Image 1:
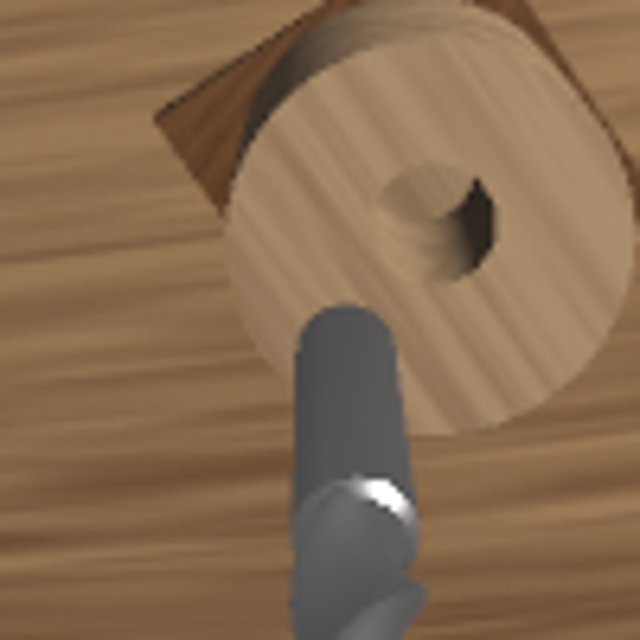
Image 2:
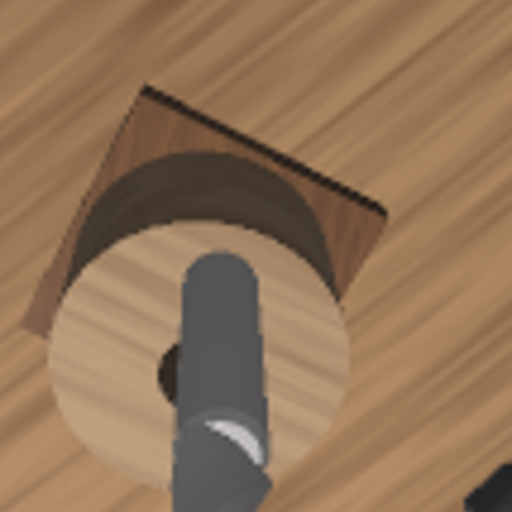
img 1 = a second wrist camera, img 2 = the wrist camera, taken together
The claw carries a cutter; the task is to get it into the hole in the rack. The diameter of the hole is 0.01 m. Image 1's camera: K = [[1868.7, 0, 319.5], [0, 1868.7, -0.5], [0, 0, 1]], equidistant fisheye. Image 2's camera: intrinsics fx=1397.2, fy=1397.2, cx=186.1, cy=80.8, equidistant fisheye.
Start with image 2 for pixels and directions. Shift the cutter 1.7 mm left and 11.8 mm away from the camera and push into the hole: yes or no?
Yes. It's already straight, so go ahead.
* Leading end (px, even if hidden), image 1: [345, 348]
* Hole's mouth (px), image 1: [434, 224]
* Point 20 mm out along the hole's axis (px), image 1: [452, 297]
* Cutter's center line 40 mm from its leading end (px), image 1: [356, 558]
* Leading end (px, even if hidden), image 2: [220, 283]
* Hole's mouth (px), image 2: [203, 375]
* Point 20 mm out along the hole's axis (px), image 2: [202, 464]
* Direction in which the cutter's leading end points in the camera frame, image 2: [0.02, -0.23, 0.97]
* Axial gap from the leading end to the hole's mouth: 2.2 mm
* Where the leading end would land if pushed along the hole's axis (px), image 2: [220, 275]
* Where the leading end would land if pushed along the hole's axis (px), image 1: [345, 340]
